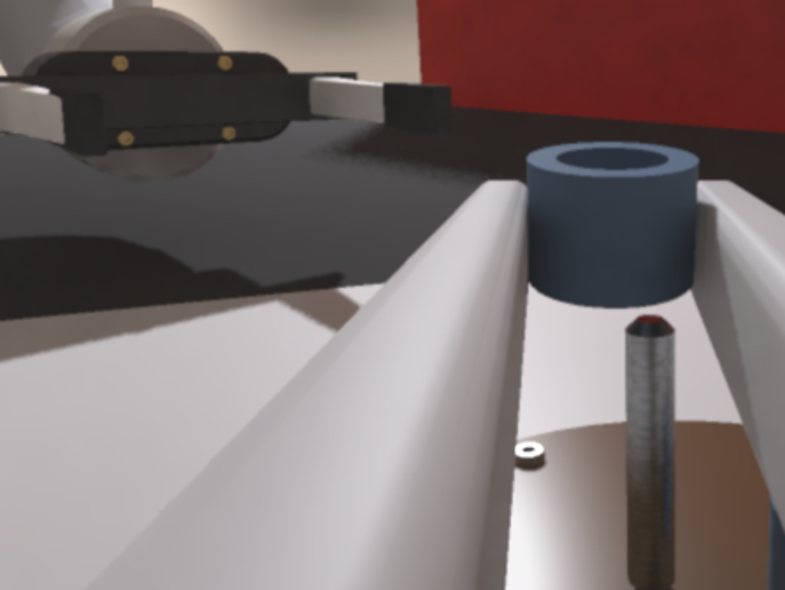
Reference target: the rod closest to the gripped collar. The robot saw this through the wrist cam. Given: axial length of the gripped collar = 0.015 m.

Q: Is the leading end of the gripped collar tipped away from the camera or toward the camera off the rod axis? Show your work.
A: If it were straight, the gripped collar would be seen about 74° from end-on
It's seen about 71° from end-on
Its top leans 74 - 71 = 3° toward the camera, so its leading end points away from the camera
Final answer: Away
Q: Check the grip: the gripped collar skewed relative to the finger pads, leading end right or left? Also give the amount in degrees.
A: 0°
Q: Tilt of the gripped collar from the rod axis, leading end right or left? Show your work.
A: Leading end at (610, 280)
10 mm back along its center line: (611, 200)
If it were straight, that would be at (609, 198)
The difference has a component of 2.5 px right
At about 8.47 px/mm, that's 2.5 / 8.47 = 0.3 mm
Its top leans asin(0.3 / 10) = 2° that way, so its leading end points left
Final answer: Left
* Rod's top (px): (650, 318)
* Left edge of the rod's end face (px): (636, 318)
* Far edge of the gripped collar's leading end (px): (611, 255)
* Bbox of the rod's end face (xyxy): [636, 314, 663, 322]
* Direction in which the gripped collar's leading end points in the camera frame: [0.00, 0.97, 0.25]
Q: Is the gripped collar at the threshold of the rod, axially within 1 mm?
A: No
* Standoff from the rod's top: 4.7 mm
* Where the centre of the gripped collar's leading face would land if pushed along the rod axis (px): (610, 317)
